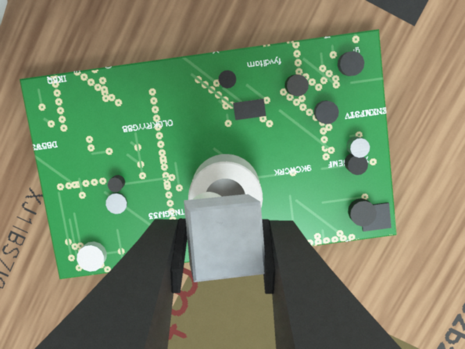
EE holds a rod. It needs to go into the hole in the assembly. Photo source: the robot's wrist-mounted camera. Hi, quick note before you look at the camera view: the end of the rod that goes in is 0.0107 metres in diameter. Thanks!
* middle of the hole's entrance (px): (225, 198)
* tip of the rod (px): (208, 213)
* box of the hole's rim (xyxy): [204, 178, 245, 218]
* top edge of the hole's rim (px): (225, 178)
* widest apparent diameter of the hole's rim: 41 px
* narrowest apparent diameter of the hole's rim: 40 px
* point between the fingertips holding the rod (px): (223, 228)
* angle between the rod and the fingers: 24°
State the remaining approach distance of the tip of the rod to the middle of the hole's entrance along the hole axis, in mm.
Hard to tell when looking along the axis: roughly 2 to 18 mm. A side view would settle it.
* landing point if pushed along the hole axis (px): (209, 204)
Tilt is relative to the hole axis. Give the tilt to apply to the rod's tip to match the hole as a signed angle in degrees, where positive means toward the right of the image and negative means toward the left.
+7°
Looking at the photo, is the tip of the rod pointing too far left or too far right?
It's pointing too far left.
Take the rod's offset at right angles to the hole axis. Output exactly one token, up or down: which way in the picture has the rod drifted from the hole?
down
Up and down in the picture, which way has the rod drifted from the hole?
Down
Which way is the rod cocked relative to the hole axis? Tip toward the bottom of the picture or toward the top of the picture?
down
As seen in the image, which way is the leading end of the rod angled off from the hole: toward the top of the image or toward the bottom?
bottom
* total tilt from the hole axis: 10°
